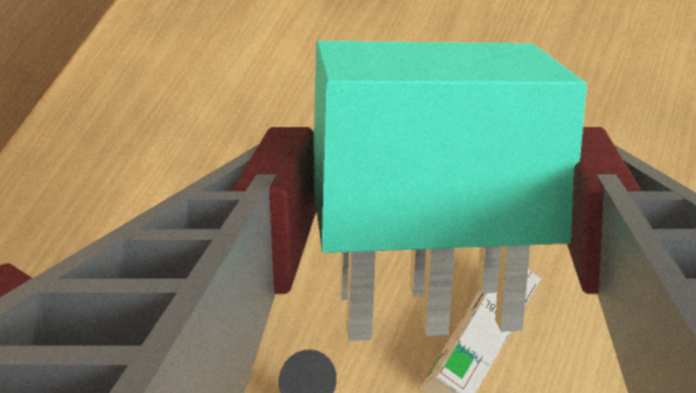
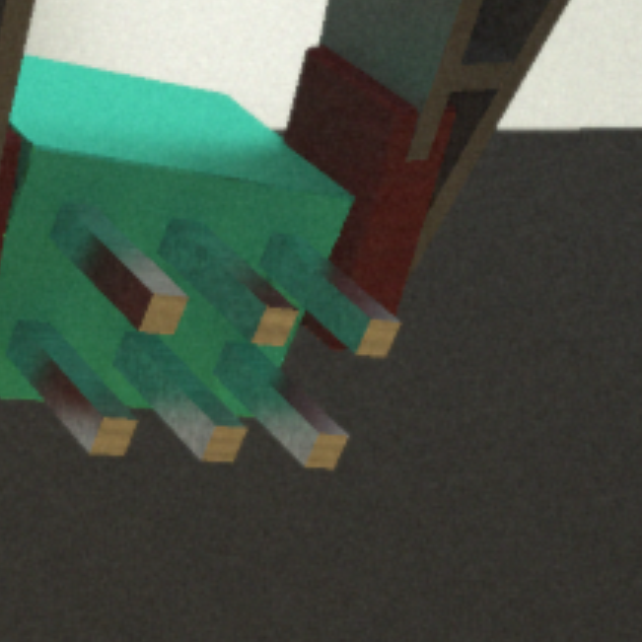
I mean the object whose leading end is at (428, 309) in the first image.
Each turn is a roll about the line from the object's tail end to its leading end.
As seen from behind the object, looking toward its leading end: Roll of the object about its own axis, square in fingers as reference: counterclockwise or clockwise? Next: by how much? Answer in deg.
11° counterclockwise
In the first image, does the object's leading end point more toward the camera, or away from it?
away
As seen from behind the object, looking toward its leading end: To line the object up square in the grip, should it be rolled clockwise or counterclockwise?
clockwise
